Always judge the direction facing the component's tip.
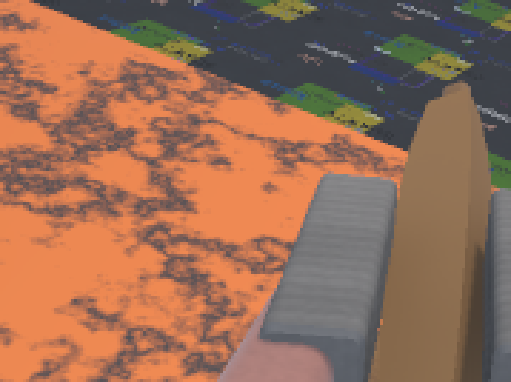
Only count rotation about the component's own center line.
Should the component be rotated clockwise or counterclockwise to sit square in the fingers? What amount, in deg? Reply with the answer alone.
counterclockwise, 25°
